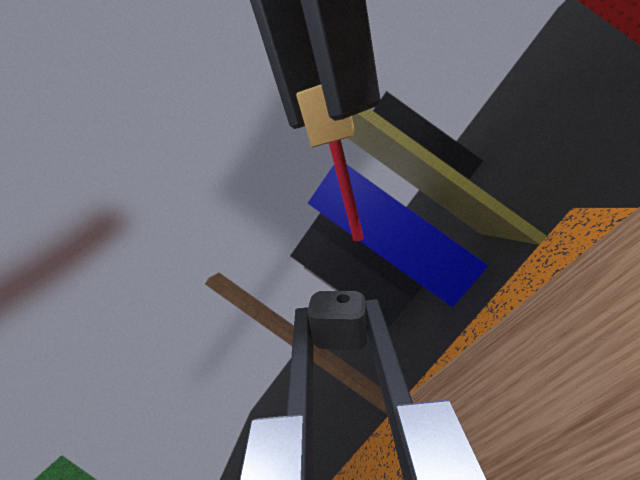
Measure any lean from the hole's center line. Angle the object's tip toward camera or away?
toward
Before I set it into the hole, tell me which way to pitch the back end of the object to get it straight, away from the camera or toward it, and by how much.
Away from the camera by 3°
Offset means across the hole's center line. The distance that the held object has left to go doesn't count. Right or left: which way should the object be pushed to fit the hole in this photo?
It should be pushed to the left.
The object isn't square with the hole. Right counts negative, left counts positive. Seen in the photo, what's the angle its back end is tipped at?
9°
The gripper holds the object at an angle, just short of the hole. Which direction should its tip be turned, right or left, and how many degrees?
Left, 9 degrees
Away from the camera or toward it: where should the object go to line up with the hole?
Toward it
